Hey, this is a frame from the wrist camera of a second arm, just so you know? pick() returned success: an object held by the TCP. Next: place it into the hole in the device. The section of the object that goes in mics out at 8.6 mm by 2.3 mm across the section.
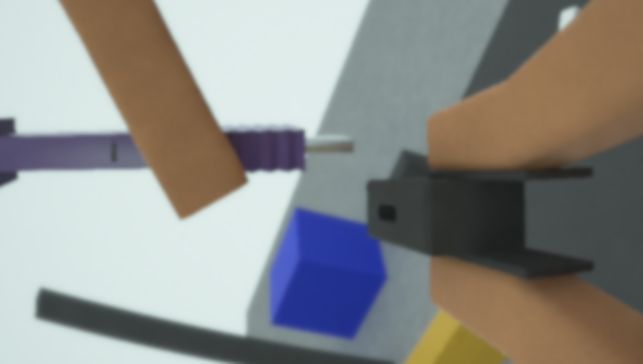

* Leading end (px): (347, 144)
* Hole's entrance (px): (386, 213)
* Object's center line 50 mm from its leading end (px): (30, 150)
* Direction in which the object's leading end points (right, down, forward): [0.98, -0.02, 0.19]
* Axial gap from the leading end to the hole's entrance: 6.2 mm
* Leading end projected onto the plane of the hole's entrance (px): (385, 143)
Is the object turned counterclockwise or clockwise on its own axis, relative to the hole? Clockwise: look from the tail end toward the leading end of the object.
Clockwise
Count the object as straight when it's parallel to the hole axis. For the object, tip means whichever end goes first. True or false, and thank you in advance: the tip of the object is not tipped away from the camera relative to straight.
True
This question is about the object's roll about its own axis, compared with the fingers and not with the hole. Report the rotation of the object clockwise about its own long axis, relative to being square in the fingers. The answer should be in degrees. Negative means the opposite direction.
0.0
